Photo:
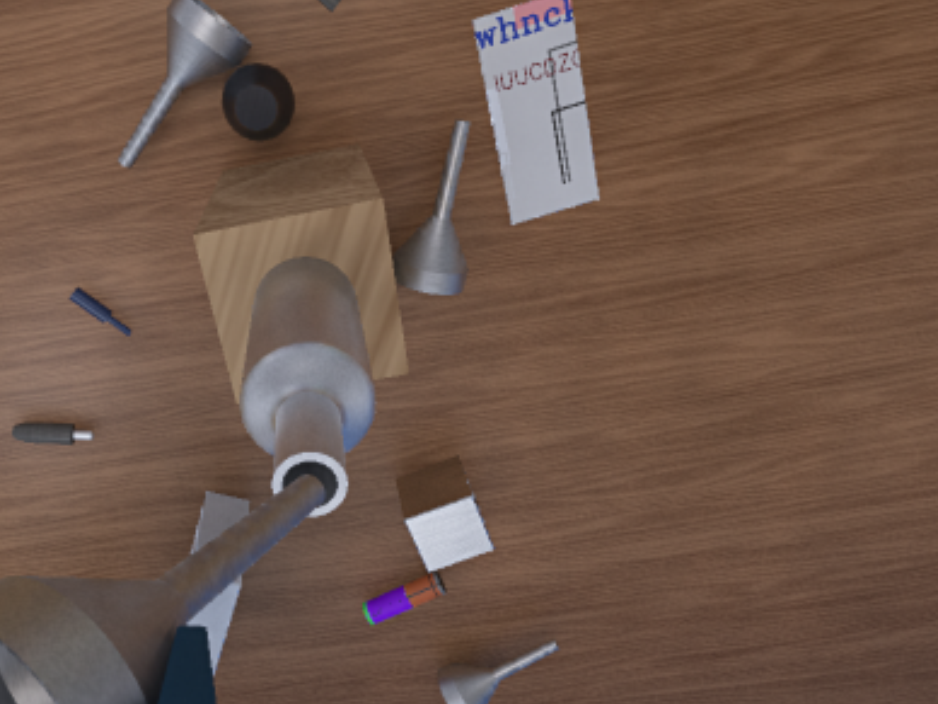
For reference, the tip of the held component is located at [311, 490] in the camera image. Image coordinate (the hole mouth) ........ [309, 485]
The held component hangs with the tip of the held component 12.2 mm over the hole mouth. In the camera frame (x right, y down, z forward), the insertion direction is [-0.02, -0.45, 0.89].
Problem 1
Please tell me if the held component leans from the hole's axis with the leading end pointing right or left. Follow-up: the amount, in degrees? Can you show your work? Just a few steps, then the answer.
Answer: Leading end at [311, 490]
50 mm back along its center line: [135, 630]
If it were straight, that would be at [315, 671]
The difference has a component of 184.5 px left
At about 6.54 px/mm, that's 184.5 / 6.54 = 28.2 mm
Its back end leans asin(28.2 / 50) = 34° that way, so its leading end points right
So: 34° right
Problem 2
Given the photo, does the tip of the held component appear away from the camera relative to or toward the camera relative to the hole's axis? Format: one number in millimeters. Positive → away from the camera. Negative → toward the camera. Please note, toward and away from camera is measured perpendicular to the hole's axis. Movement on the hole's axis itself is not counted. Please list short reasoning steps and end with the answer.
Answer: Leading end at [311, 490], hole at [309, 485]
Gap along the axis ≈ 12.2 mm
Pushed straight in, it lands at [310, 460]
Its miss has a component of 25.2 px toward the camera
Scale that way ≈ 3.91 px/mm
Offset = 25.2 / 3.91 = 6.4 mm
So: -6.4
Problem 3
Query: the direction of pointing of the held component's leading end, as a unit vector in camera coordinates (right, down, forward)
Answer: [0.55, -0.36, 0.75]
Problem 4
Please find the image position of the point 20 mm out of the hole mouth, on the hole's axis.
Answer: [311, 538]
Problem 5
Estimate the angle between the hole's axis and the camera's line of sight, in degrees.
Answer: 32
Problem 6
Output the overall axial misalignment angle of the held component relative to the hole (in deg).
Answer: 34
